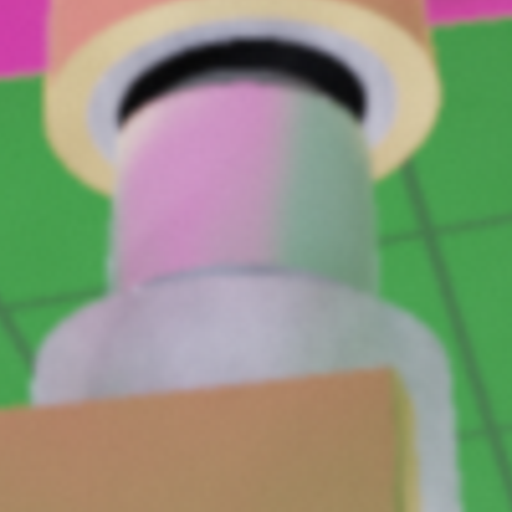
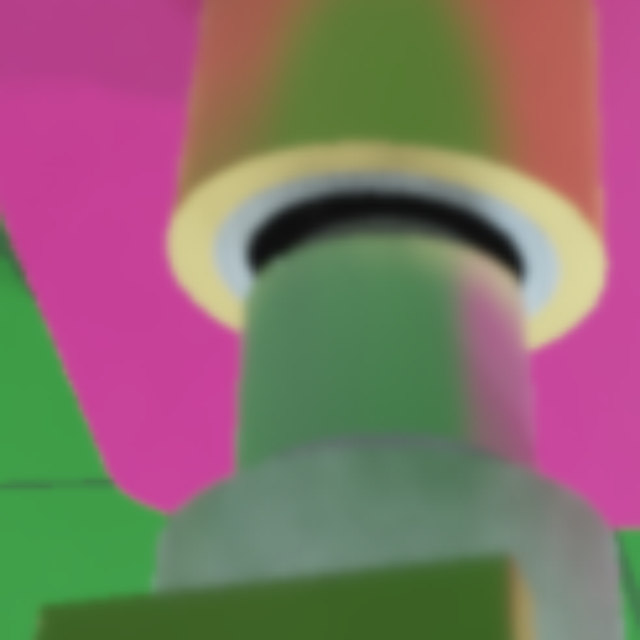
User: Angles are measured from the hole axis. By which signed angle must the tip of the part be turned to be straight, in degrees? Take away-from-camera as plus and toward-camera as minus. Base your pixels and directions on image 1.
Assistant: +2°

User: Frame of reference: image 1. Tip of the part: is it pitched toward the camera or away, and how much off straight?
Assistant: Toward, 2°

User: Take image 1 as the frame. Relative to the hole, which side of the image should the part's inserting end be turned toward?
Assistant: Left

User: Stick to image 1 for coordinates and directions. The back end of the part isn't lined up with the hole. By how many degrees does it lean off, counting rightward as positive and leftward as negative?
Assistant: -4°
